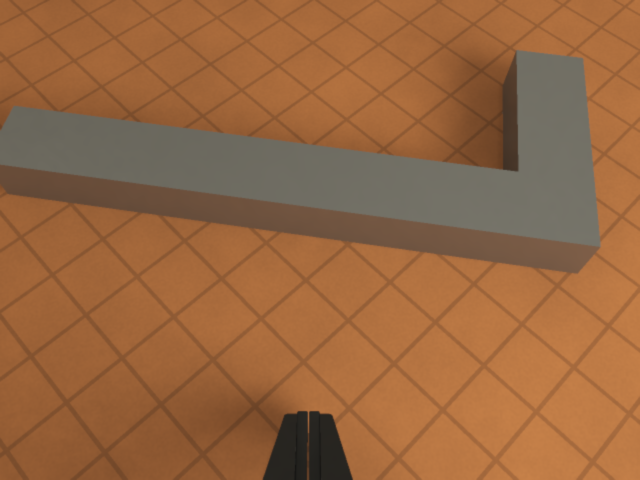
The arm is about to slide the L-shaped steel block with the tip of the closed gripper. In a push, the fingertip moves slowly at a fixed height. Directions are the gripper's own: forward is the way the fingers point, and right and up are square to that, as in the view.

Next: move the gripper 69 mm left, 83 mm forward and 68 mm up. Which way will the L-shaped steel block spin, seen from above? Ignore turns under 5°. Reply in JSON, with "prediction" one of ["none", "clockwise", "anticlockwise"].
{"prediction": "clockwise"}

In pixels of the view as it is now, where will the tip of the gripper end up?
(86, 68)

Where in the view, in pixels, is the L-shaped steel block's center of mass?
(350, 174)

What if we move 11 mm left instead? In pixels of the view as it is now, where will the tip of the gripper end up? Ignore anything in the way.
(259, 427)
